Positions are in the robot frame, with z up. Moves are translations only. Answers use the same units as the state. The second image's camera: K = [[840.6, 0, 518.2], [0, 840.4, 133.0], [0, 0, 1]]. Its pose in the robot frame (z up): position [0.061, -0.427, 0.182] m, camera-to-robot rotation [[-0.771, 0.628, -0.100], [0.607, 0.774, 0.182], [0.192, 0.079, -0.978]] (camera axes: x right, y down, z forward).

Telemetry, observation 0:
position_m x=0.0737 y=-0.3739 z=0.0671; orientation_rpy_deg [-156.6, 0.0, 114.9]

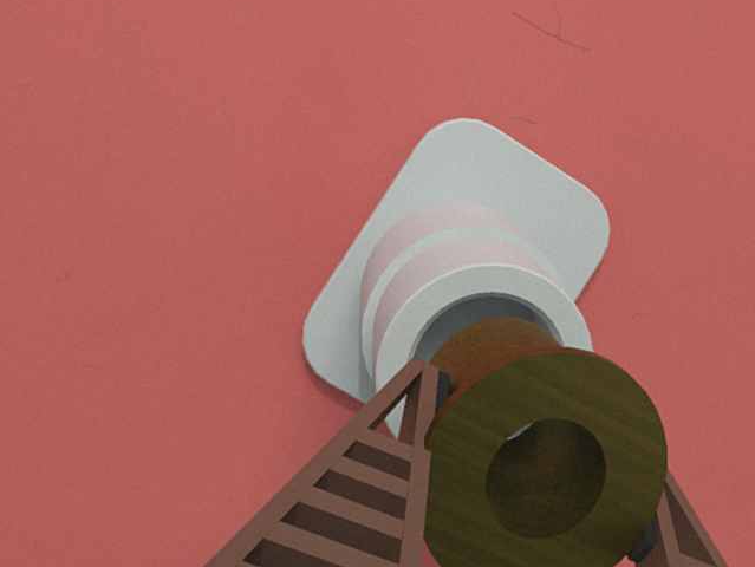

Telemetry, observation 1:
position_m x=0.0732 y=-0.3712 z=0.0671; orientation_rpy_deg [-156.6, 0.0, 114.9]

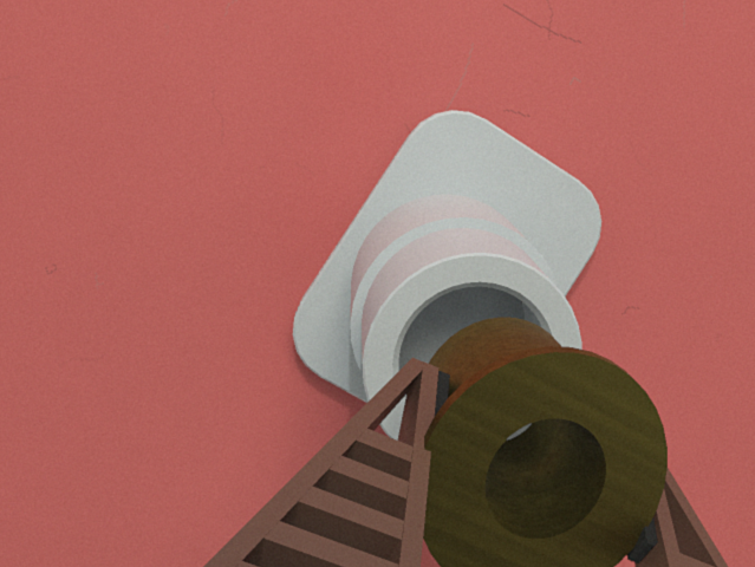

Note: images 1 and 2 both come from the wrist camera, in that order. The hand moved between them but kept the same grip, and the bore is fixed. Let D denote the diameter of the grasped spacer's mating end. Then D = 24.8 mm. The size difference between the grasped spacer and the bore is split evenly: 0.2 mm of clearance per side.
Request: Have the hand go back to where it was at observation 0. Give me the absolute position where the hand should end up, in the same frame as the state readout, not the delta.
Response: x=0.0737 y=-0.3739 z=0.0671
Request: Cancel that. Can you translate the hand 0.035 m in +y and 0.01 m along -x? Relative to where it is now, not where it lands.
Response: x=-0.0100 y=0.0350 z=0.0000
